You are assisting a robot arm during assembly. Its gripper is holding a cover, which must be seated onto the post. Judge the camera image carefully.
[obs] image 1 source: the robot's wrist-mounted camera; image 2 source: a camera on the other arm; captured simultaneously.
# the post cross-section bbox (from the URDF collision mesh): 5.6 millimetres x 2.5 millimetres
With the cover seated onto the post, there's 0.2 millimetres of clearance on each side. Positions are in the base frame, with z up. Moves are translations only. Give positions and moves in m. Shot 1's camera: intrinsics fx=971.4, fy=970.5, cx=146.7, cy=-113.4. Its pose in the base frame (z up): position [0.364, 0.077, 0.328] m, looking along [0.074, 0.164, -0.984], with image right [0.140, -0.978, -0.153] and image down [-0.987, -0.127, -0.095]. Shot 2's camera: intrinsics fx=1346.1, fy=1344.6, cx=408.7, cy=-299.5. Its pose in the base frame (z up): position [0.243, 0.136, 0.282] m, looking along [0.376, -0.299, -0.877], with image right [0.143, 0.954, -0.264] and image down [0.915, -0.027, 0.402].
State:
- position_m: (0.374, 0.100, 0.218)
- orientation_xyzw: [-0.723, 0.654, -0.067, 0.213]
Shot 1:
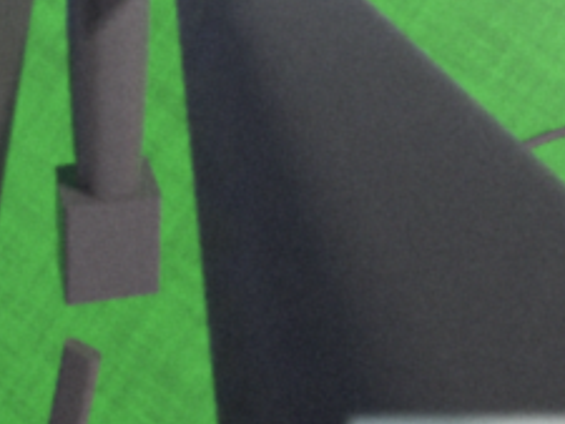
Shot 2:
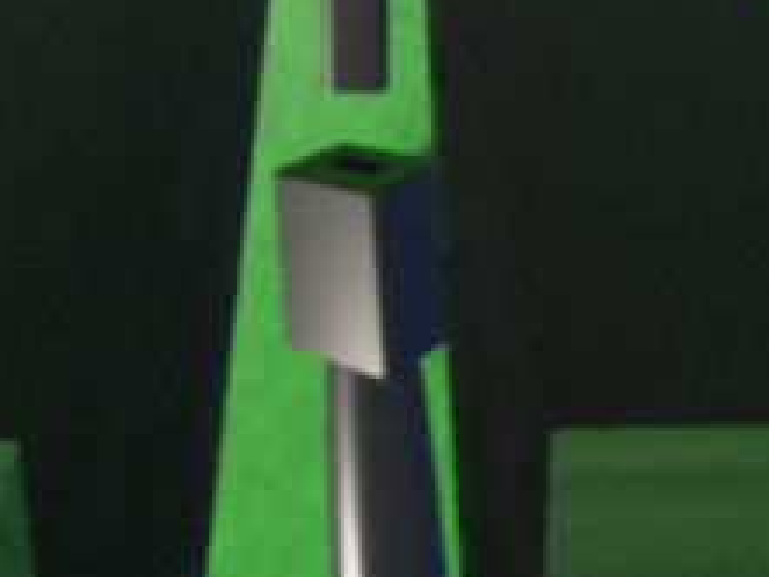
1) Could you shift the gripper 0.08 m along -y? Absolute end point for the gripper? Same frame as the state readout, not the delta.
(0.374, 0.020, 0.218)
